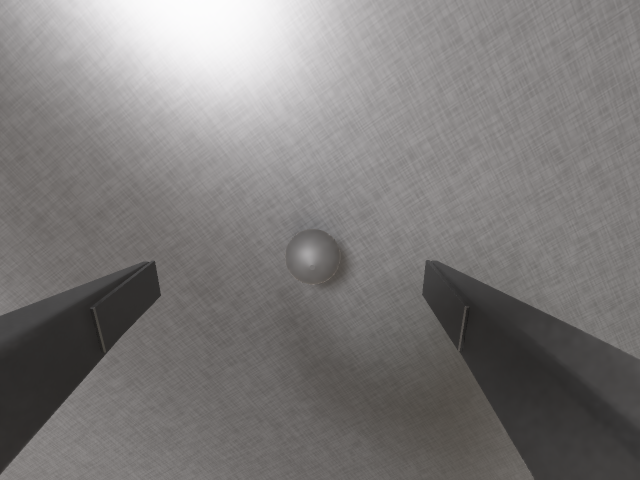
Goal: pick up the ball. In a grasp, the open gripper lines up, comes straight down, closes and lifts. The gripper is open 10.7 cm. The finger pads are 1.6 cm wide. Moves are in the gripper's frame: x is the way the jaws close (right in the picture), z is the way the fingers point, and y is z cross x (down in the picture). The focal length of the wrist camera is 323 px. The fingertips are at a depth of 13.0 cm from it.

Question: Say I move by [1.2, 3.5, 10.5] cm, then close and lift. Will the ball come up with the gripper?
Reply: Yes

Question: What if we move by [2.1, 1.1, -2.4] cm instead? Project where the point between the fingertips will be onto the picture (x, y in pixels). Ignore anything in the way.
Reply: [347, 336]

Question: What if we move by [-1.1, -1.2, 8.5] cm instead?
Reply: [284, 204]

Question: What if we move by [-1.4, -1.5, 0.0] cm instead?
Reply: [253, 243]

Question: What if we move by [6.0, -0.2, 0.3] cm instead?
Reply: [438, 269]

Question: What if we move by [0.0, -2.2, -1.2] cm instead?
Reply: [286, 236]

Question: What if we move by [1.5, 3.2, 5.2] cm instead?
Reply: [325, 289]

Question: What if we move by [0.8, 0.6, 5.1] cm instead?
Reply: [312, 248]

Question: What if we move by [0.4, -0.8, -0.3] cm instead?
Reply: [300, 261]
